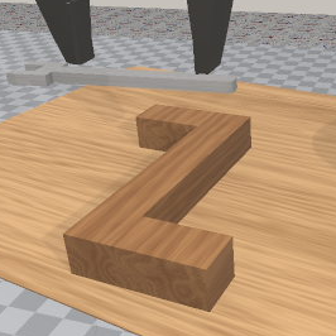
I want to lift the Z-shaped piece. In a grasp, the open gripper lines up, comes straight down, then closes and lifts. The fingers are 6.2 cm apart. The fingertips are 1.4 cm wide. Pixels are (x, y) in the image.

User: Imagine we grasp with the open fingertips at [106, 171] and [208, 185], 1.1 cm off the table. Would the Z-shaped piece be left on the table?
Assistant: No.
